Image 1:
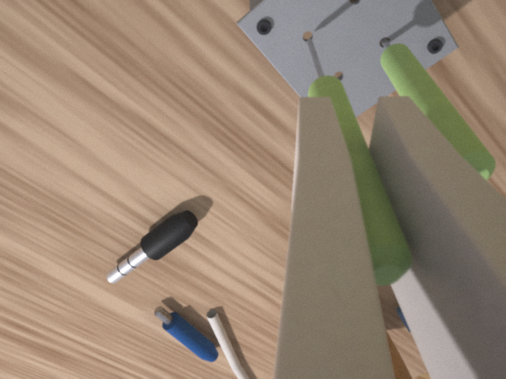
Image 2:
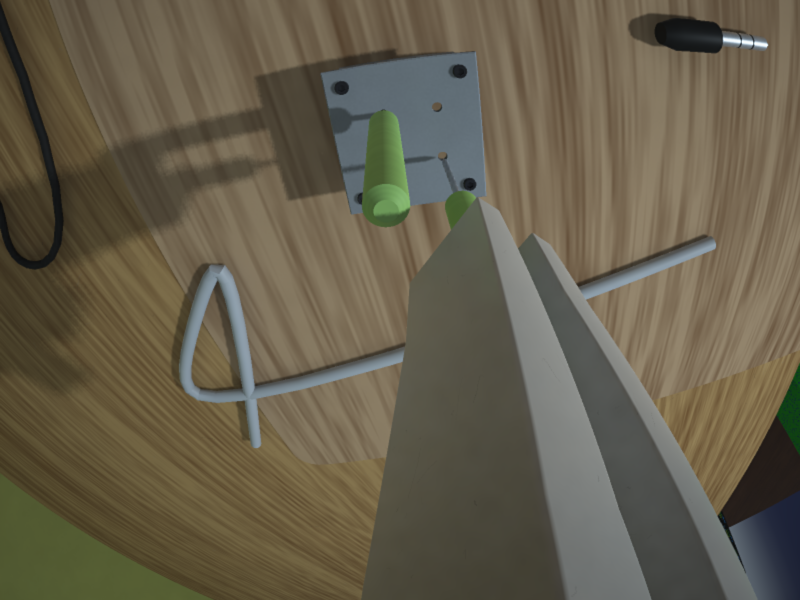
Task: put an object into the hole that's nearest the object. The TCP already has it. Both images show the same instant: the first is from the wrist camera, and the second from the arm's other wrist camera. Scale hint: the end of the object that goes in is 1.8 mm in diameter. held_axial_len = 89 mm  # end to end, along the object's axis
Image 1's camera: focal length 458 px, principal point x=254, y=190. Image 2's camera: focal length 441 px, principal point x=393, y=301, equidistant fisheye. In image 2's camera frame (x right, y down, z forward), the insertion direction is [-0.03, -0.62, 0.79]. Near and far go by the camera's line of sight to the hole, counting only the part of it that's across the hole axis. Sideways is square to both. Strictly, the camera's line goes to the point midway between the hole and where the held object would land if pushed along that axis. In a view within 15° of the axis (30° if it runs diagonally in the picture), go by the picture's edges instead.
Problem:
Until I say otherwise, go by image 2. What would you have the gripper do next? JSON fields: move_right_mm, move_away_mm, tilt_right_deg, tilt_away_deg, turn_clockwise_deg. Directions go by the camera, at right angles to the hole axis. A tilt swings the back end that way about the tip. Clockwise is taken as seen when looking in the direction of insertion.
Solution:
{"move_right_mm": 0.0, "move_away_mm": -0.1, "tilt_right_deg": 0, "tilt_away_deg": 0, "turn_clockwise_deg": 0}
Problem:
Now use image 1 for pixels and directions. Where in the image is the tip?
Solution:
x=308, y=39
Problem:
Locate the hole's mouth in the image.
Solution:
x=307, y=36
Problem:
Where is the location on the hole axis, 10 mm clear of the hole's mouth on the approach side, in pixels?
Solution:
x=312, y=49
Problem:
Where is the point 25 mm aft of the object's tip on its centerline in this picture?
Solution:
x=320, y=75
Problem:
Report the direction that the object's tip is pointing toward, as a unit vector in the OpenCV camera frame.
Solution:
[-0.02, -0.62, 0.78]
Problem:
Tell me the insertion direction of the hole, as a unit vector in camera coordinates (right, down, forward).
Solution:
[-0.03, -0.62, 0.79]
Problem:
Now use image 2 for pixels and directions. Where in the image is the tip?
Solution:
x=443, y=158
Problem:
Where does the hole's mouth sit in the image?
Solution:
x=442, y=156
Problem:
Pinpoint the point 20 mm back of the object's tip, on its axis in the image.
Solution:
x=453, y=183
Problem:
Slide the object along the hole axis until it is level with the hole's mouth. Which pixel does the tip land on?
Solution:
x=442, y=156
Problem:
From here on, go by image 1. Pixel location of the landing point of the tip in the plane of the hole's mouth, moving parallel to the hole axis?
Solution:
x=307, y=36
